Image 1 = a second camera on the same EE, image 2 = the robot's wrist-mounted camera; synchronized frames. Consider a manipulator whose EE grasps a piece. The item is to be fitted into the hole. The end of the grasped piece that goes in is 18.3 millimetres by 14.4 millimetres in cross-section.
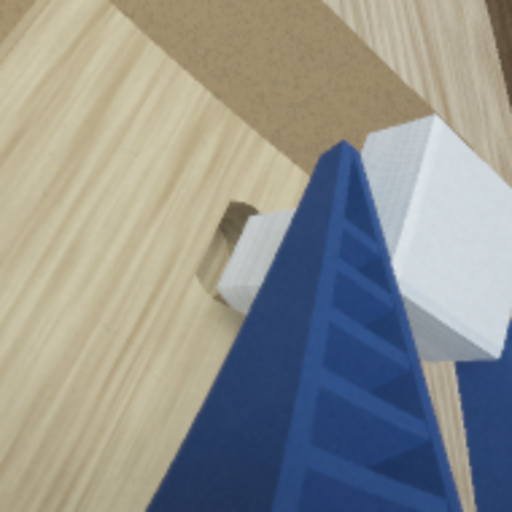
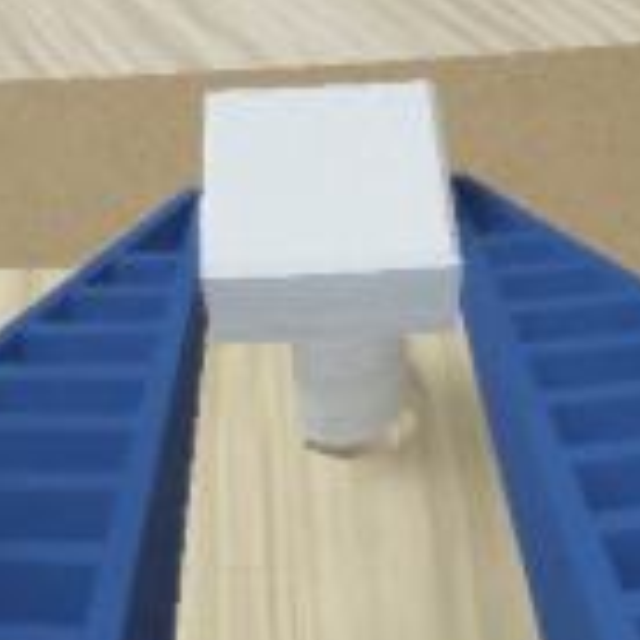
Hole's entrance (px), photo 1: (237, 254)
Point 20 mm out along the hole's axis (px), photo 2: (344, 316)
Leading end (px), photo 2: (338, 386)
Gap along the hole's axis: 9 mm
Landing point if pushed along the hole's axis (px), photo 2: (340, 417)
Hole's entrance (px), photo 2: (348, 393)
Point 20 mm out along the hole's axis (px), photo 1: (312, 246)
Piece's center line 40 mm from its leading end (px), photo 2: (326, 200)
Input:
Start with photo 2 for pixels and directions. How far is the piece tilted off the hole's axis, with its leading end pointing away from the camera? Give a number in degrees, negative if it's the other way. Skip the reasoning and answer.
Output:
0
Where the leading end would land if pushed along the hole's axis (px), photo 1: (224, 267)
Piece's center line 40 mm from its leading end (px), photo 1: (442, 244)
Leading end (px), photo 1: (254, 265)
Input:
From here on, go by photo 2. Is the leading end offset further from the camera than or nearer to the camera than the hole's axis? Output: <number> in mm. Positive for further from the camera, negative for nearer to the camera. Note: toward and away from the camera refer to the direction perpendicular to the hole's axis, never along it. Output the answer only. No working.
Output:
-4
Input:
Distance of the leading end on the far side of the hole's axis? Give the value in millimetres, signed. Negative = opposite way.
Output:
-4
